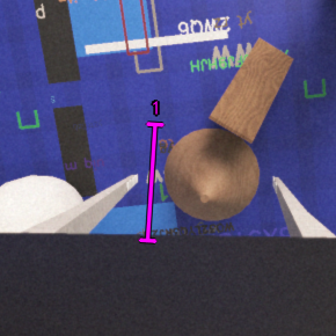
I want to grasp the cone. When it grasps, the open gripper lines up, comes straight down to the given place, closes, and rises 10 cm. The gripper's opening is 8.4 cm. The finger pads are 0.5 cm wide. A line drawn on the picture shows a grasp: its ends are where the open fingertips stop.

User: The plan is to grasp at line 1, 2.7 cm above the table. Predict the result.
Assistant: The fingers miss it, and close on air.
